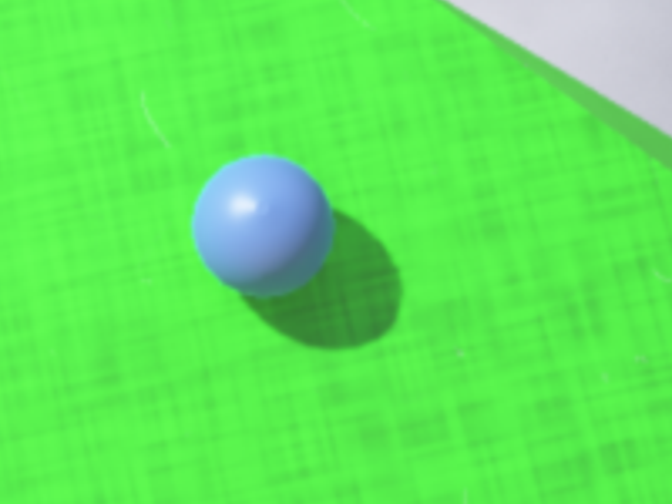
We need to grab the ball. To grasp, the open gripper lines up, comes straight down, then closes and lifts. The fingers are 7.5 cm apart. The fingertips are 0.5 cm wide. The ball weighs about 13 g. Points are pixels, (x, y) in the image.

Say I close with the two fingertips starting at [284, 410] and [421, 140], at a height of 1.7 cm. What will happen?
The fingers miss it, and close on air.
